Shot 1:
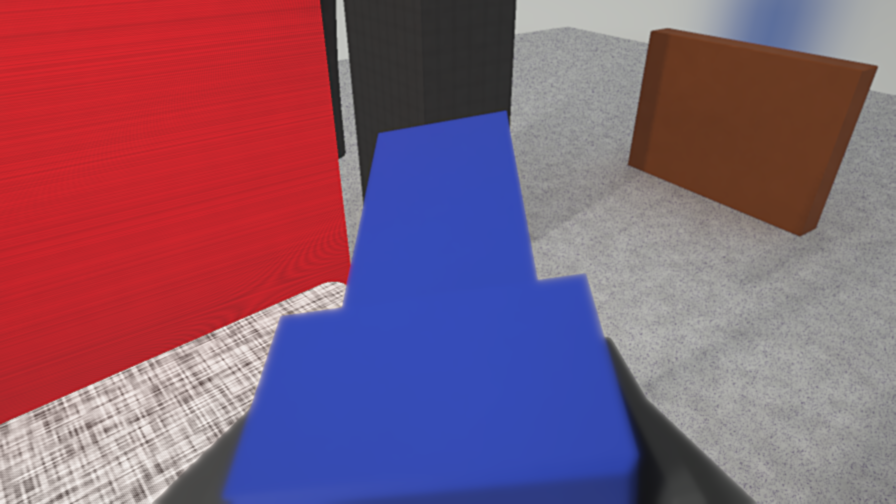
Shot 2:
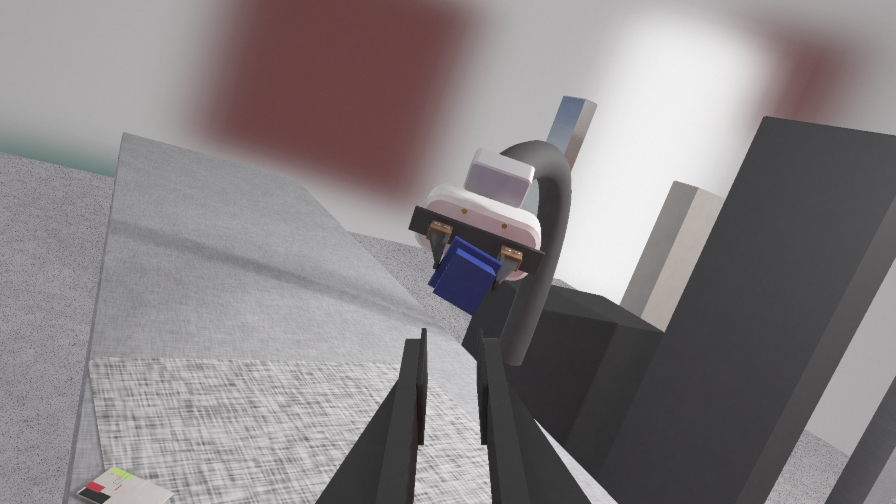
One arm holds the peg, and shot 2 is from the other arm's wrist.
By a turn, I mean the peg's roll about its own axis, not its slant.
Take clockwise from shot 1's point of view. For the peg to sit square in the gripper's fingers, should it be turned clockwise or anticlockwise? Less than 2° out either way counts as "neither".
clockwise
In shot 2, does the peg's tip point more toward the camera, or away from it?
toward
